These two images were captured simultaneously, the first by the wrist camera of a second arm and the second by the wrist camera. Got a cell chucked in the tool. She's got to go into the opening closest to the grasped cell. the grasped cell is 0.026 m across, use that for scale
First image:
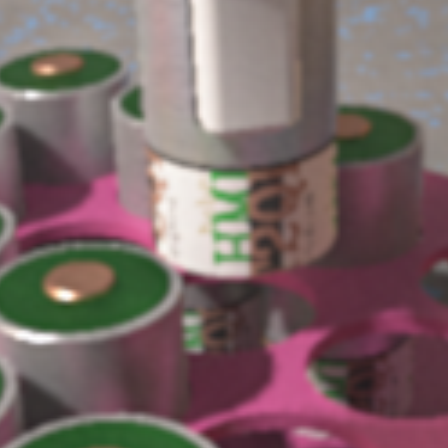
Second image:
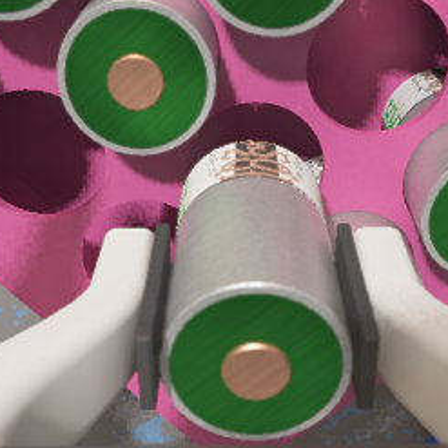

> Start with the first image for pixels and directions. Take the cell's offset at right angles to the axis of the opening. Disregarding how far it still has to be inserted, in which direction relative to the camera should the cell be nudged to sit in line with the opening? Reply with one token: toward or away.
away

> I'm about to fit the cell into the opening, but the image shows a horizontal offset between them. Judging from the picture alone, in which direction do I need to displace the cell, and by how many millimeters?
Left, 2.7 mm.

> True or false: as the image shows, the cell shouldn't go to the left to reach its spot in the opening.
False
